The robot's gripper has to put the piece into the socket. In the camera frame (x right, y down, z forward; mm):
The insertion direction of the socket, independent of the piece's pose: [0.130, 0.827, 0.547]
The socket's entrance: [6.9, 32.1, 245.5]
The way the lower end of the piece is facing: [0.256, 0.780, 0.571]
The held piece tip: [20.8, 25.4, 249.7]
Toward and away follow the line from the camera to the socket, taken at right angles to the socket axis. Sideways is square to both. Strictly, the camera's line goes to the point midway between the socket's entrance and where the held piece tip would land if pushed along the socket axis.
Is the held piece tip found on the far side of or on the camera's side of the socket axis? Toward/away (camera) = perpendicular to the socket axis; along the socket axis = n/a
far side
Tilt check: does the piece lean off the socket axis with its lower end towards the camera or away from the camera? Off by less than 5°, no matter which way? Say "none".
none
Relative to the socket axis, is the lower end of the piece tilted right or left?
right
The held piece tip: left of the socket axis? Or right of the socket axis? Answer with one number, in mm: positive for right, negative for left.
+14.5
